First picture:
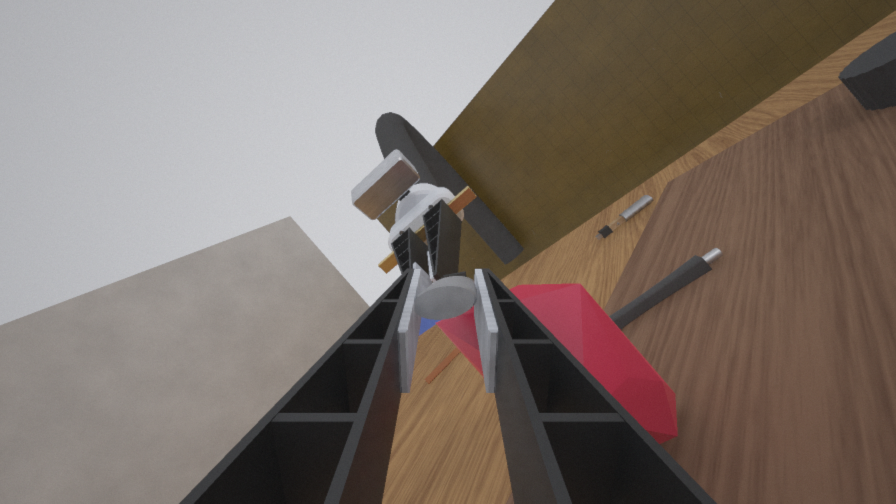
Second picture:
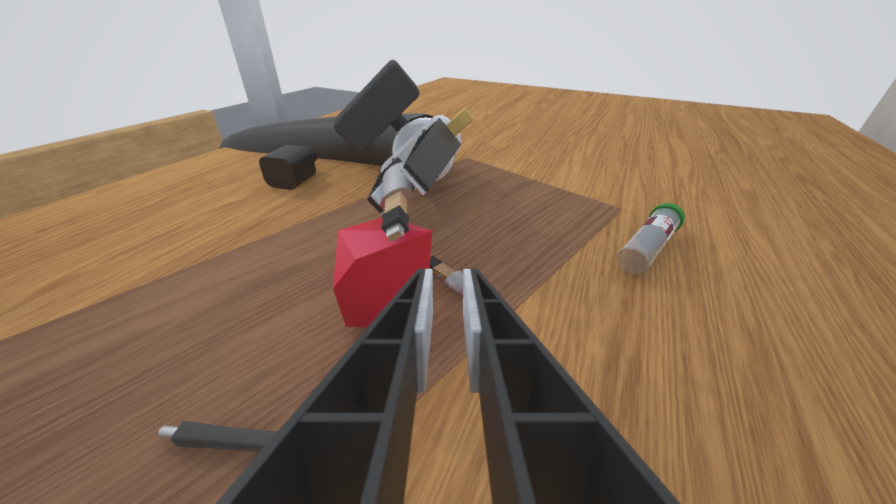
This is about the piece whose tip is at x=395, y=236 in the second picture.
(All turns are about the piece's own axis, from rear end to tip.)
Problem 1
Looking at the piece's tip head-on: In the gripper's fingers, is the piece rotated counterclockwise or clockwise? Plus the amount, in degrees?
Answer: 10 degrees clockwise
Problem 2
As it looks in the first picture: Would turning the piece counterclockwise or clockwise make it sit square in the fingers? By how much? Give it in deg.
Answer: 10 degrees clockwise
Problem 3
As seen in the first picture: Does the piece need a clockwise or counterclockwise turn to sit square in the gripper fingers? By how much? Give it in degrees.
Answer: 10 degrees clockwise
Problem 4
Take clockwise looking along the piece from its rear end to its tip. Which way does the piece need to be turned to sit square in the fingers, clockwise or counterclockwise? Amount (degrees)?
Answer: 10 degrees clockwise
